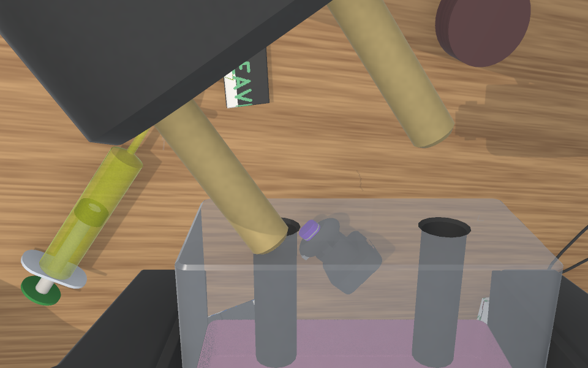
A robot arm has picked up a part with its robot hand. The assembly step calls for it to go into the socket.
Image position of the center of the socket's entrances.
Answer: [359, 226]

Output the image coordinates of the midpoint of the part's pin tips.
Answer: [352, 191]

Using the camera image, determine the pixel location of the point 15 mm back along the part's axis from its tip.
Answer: [265, 62]

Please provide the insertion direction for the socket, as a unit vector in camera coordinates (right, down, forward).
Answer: [0.00, 0.95, 0.32]

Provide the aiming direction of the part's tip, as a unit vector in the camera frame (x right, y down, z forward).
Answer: [0.56, 0.78, 0.29]

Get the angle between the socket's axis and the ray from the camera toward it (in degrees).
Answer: 66.9

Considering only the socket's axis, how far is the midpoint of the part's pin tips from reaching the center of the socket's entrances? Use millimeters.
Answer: 6.4 mm

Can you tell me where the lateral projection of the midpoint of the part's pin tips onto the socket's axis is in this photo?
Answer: [361, 172]

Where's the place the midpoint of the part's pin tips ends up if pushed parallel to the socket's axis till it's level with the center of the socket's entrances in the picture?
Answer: [350, 250]

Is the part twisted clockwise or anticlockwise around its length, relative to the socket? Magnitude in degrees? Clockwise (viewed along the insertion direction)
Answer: 3.6 degrees anticlockwise

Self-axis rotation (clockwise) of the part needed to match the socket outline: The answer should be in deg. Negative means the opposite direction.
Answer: 3.6

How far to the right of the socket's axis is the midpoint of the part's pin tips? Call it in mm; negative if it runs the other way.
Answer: -0.8

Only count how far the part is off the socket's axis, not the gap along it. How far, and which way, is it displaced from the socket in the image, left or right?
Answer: 0.8 mm left

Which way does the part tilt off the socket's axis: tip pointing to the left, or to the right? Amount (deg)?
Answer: 33.4 degrees right

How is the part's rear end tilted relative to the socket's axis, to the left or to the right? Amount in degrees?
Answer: 33.4 degrees left

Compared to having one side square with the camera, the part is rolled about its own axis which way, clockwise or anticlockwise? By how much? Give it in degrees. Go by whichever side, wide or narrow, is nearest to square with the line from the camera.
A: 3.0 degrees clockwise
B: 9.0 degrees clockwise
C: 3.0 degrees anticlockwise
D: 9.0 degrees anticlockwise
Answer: A

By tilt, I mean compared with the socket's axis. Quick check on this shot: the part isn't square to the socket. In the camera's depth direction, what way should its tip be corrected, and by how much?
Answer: Toward the camera, 6.1°

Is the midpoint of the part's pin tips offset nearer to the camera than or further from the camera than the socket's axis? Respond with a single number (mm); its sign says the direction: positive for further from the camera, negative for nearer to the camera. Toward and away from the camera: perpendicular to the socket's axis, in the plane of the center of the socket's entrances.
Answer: -6.2

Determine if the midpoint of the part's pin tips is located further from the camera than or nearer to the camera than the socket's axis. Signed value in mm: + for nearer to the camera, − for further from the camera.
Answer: 6.2

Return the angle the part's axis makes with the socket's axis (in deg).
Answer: 33.9
